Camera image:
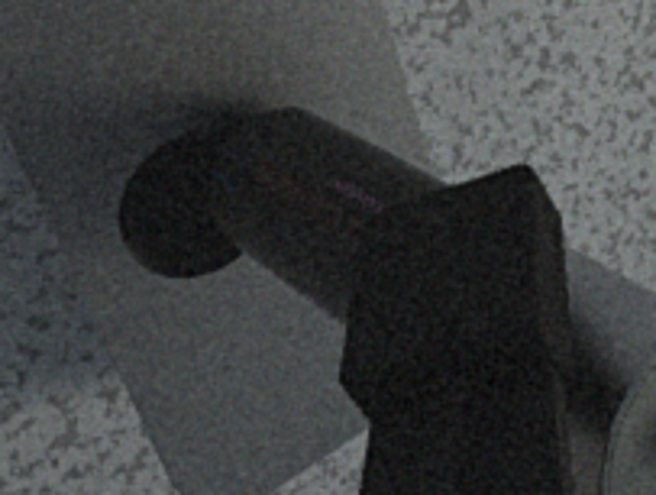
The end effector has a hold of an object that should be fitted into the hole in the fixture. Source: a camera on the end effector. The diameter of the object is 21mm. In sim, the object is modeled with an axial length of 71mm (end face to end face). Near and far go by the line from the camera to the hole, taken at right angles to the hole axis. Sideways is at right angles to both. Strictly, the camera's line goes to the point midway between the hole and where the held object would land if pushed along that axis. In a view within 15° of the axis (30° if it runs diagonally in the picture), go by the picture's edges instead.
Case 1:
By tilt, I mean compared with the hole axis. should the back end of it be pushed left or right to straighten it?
left
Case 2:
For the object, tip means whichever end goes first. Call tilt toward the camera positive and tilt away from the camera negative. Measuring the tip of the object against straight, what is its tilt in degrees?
+7°
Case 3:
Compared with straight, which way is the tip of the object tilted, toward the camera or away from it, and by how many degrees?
Toward the camera, 7°
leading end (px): (274, 177)
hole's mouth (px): (198, 205)
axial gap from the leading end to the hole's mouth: 4.7 mm
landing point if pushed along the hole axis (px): (263, 165)
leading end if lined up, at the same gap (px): (209, 218)
